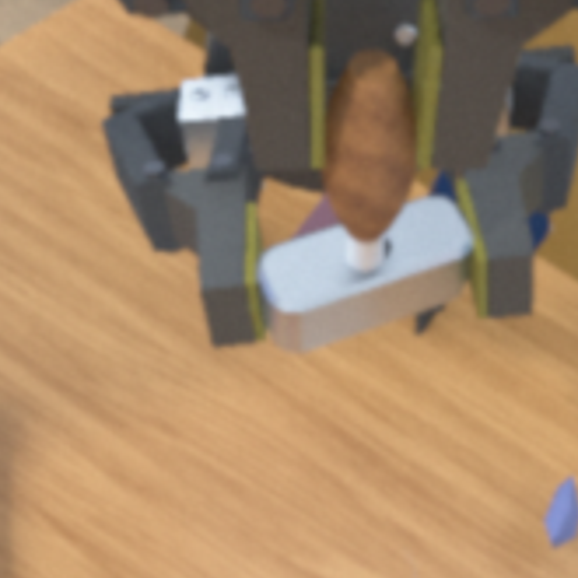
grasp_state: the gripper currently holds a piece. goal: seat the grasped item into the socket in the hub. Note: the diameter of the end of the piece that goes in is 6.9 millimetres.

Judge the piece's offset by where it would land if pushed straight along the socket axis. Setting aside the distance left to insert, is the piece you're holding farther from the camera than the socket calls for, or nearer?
Nearer

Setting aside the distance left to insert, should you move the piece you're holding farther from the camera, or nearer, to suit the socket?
Farther

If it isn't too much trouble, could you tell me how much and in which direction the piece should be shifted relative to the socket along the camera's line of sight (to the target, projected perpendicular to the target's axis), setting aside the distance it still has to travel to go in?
4.2 mm away from the camera

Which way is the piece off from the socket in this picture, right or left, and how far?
Left, 1.1 mm
